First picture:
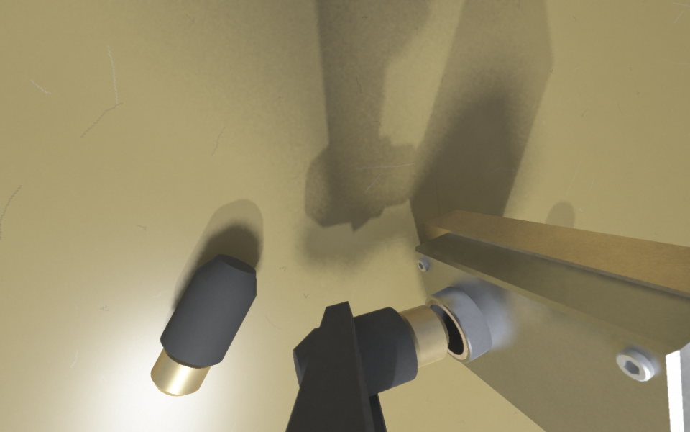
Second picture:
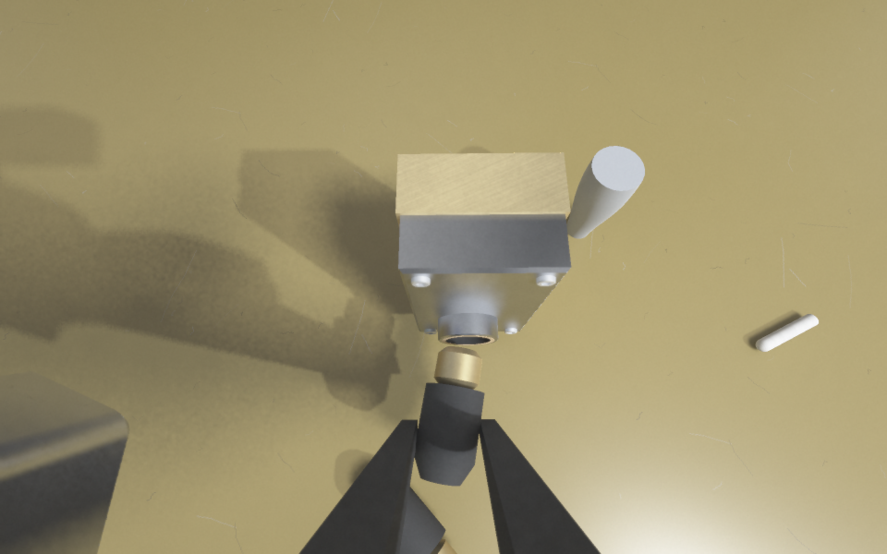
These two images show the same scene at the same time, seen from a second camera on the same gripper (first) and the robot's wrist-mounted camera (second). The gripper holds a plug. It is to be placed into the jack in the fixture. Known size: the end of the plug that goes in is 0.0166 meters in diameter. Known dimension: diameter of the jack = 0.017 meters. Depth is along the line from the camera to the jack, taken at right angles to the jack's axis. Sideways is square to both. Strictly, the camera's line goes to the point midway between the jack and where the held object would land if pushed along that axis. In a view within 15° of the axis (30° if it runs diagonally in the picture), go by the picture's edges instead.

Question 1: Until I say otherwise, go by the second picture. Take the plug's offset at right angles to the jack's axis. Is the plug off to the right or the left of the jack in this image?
The left

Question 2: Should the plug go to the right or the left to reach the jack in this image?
The right

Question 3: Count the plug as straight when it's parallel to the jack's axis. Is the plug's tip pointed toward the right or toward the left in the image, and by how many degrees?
Toward the right, 10°

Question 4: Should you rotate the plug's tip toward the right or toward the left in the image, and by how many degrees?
Toward the left, 10°

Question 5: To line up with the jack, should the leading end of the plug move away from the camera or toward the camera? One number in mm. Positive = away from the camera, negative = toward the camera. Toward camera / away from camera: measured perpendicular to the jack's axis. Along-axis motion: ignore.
1.6

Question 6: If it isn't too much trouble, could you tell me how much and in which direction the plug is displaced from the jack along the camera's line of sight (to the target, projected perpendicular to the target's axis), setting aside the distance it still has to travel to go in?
1.6 mm toward the camera

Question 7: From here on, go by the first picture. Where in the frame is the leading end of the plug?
[437, 329]

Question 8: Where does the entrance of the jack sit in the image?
[445, 329]

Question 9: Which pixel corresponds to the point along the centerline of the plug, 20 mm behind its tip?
[380, 348]

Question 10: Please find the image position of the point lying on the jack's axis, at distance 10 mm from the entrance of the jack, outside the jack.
[419, 343]

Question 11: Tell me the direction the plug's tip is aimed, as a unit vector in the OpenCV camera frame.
[0.93, -0.17, 0.32]

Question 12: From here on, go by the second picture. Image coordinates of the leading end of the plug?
[461, 349]

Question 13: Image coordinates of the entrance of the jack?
[468, 340]

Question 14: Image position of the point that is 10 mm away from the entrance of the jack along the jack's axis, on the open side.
[468, 367]

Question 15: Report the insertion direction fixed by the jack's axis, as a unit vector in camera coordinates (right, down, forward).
[0.00, -0.95, 0.33]

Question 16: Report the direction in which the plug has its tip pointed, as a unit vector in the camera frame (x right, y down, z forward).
[0.17, -0.93, 0.32]

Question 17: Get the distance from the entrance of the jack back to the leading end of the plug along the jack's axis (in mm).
3.7

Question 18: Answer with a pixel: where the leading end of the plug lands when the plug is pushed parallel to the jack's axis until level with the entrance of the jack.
[461, 340]

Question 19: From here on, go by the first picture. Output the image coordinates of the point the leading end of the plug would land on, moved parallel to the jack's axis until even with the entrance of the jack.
[446, 324]

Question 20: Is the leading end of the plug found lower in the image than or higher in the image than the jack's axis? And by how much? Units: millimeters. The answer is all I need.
1.1 mm higher
